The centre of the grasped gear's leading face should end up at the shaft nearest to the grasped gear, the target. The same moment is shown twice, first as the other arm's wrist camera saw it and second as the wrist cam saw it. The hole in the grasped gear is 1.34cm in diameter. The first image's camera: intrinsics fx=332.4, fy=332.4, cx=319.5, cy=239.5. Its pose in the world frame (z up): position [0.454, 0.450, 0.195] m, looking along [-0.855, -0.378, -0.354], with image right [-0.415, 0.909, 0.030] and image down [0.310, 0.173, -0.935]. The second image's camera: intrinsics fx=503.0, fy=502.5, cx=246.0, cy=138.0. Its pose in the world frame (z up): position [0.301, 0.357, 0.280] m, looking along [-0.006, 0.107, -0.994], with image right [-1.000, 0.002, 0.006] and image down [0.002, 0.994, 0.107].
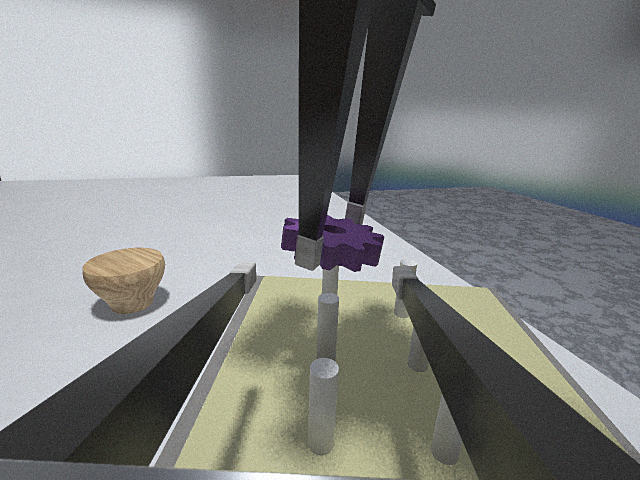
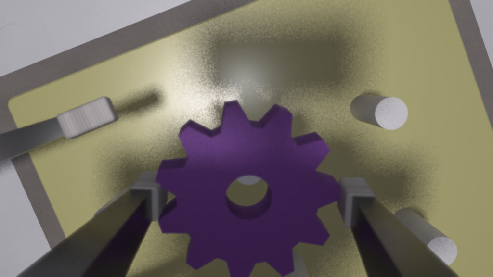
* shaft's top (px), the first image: [328, 298]
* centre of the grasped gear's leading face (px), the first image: [330, 249]
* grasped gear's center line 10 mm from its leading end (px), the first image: [333, 231]
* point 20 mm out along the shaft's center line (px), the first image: [330, 266]
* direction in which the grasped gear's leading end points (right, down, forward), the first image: [-0.15, 0.93, 0.34]
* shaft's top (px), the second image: [248, 168]
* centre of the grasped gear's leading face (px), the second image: [246, 185]
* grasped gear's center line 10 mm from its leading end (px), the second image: [248, 196]
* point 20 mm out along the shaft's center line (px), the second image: [249, 178]
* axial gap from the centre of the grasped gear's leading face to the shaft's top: 30.7 mm
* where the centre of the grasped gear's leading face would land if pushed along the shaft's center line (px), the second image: [245, 169]
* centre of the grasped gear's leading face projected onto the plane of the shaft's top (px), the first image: [328, 298]
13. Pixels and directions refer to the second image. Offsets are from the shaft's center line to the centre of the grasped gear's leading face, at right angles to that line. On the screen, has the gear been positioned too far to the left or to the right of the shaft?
It has been positioned too far to the left.
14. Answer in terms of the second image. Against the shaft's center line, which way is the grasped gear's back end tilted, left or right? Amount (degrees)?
right, 3.5°
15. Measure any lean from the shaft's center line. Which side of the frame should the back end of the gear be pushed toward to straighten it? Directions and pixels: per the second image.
Left
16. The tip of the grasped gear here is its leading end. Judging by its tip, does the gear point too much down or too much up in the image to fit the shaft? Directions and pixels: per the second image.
up
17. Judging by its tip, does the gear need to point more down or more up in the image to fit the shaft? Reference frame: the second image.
down
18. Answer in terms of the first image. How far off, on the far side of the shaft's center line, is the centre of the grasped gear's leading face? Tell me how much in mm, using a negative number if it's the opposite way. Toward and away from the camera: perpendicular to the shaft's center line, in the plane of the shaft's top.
-1.0
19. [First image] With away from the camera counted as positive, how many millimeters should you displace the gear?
1.0 mm
